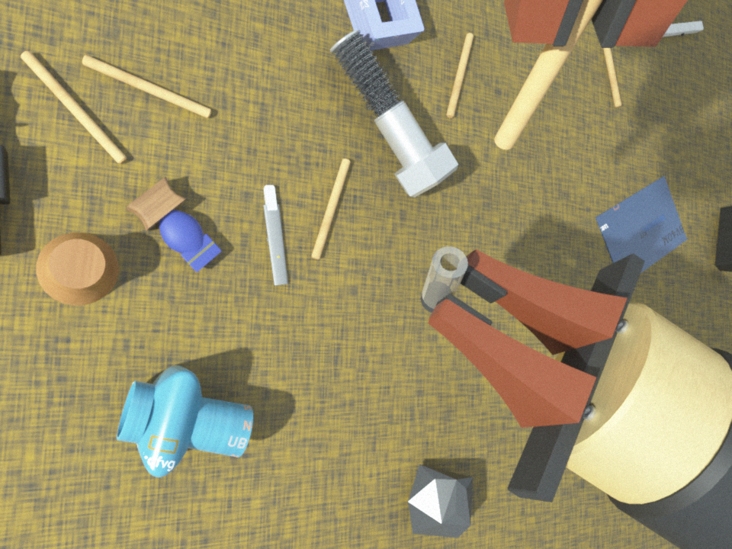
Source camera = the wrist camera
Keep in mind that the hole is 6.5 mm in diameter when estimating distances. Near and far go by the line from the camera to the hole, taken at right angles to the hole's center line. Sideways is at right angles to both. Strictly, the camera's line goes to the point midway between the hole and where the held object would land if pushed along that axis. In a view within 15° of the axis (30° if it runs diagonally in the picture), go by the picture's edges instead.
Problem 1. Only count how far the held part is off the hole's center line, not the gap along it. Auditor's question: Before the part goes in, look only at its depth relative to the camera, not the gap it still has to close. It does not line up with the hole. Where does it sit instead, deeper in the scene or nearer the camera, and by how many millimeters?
Deeper in the scene, 0.8 mm
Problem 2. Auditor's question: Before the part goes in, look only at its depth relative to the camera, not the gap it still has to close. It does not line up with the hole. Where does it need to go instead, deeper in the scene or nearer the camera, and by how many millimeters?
Nearer the camera, 0.8 mm
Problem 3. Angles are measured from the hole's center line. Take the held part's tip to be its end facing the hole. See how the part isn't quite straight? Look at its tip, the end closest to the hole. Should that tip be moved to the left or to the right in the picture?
Right
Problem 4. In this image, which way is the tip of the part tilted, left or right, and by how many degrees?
Left, 6 degrees
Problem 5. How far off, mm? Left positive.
-1.6 mm
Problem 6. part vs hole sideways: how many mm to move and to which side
1.6 mm, left
